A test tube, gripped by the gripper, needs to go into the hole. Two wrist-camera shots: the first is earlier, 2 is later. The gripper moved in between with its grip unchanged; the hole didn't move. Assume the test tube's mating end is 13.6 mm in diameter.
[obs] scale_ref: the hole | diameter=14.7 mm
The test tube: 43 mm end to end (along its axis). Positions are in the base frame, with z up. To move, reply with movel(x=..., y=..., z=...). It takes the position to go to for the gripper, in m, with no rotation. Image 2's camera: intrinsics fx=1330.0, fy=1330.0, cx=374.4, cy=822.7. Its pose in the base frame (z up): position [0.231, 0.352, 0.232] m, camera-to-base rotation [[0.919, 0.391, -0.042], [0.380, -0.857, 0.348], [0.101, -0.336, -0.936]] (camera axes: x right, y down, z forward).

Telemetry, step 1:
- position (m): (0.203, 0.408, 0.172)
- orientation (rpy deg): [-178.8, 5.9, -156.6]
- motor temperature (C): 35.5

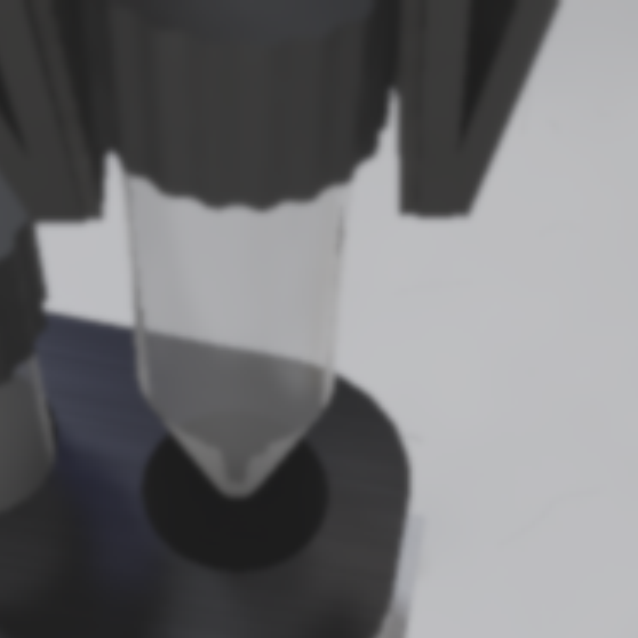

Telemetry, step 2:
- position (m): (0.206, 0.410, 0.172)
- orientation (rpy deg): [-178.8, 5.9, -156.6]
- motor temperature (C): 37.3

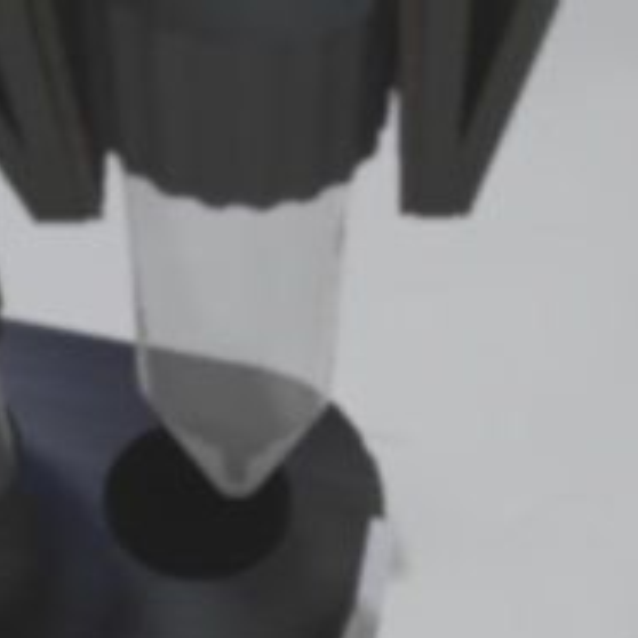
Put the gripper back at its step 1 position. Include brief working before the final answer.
Now at (0.206, 0.410, 0.172)
Move by (-0.003, -0.002, 0.000)
x: 0.206 - 0.003 = 0.203
y: 0.410 - 0.002 = 0.408
z: 0.172 + 0.000 = 0.172
So: movel(x=0.203, y=0.408, z=0.172)

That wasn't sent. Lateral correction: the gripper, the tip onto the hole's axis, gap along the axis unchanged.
movel(x=0.204, y=0.407, z=0.172)

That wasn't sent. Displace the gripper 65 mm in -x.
movel(x=0.141, y=0.410, z=0.172)
